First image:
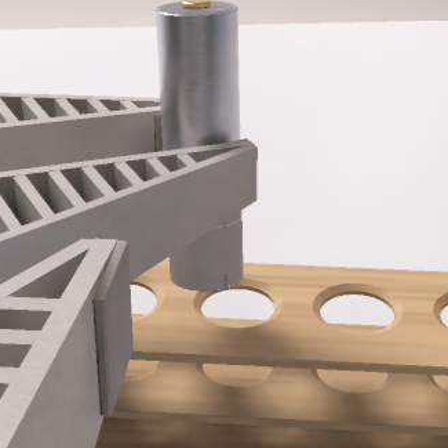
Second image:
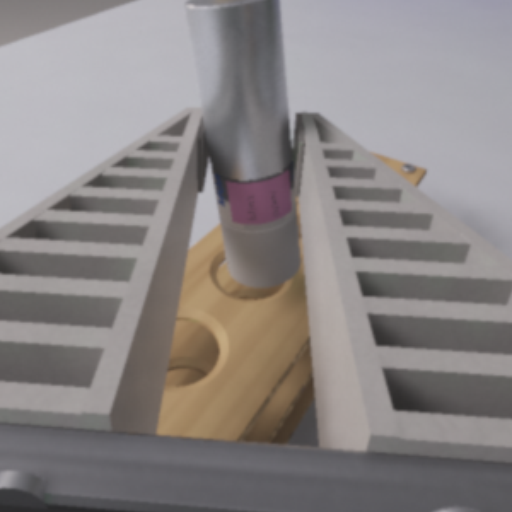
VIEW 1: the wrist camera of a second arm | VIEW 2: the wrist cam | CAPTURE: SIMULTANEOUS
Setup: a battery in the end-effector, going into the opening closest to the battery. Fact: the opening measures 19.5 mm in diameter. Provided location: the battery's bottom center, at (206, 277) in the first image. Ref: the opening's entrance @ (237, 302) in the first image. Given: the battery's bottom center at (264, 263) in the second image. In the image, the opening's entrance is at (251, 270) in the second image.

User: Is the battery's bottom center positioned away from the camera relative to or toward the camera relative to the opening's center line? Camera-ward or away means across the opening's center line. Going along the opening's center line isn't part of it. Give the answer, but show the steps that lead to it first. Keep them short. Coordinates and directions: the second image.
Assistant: The second image: bottom at (264, 263), opening at (251, 270)
The first image: bottom at (206, 277), opening at (237, 302)
Let g be the gap along the axis, d the offset away from the second image's camera, and s the offset to the right in the second image
s ≈ 3.2 mm
In the second image it looks 2.0 mm out along the axis: 0.73 g + 0.69 d - 0.01 s = 2.0
In the first image it looks -7.8 mm across the axis (right is positive): 0.9 d + 0.43 s = -7.8
Solving: g = 12.4 mm, d = -10.2 mm
Final answer: Toward
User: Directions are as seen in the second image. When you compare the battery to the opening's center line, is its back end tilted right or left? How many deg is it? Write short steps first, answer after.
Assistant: Bottom at (264, 263)
50 mm back along its center line: (240, 70)
If it were straight, that would be at (277, 73)
The difference has a component of 37.5 px left
At about 4.98 px/mm, that's 37.5 / 4.98 = 7.5 mm
Its back end leans asin(7.5 / 50) = 9° that way, so its bottom points right
Final answer: 9° left
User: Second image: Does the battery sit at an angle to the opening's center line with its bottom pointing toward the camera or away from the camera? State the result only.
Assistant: Toward
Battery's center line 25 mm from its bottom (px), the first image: (203, 180)
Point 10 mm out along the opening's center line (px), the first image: (238, 269)
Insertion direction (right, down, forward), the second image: [-0.01, 0.86, 0.50]
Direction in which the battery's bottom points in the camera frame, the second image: [0.13, 0.89, 0.44]
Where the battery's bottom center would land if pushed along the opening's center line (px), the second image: (261, 298)
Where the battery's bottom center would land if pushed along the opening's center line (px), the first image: (207, 318)
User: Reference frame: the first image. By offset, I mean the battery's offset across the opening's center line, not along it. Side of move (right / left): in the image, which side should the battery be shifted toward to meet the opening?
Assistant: Right
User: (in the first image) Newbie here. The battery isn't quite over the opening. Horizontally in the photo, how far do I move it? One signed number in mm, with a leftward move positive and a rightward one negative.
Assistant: -7.9 mm
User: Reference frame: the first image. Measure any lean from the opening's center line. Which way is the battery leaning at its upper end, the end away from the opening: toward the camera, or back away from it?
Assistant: Back away from it
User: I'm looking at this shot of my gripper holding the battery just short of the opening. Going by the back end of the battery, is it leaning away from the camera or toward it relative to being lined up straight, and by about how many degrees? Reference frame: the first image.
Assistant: Away from the camera, 9°
